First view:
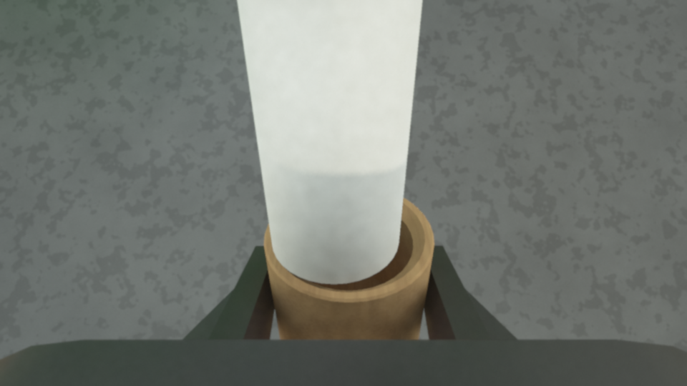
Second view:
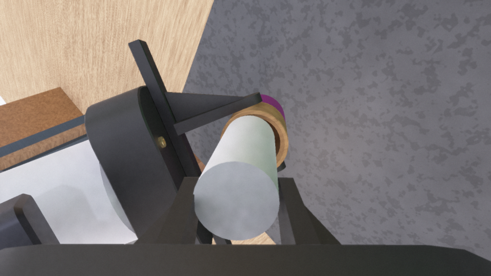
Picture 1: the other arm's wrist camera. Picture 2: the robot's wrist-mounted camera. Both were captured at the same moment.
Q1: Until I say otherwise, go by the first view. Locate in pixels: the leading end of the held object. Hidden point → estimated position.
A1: (335, 235)
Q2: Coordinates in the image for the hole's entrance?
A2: (348, 232)
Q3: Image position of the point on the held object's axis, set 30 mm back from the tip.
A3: (332, 83)
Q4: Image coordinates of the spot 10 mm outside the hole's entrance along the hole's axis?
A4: (348, 190)
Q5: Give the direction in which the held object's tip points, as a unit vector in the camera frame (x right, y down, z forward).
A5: [0.01, 0.80, 0.60]
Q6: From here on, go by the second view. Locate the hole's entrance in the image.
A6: (253, 144)
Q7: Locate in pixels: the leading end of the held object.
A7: (249, 140)
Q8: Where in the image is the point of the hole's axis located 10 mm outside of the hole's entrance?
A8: (252, 150)
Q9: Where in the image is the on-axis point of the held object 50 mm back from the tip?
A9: (239, 184)
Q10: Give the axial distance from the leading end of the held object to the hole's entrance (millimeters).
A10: 0.4 mm
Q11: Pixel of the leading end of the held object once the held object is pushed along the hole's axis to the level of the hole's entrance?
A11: (249, 140)
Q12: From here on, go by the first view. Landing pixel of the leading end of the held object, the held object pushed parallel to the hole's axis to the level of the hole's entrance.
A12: (335, 237)
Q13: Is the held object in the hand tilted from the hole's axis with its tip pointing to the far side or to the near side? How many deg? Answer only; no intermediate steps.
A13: near side, 1 degree
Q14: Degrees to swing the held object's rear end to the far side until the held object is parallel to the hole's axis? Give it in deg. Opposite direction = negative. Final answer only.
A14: -1
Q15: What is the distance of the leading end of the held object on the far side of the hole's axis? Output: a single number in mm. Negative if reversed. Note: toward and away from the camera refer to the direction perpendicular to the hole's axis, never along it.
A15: -1.3
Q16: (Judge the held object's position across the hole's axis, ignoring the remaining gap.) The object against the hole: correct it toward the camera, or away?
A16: away
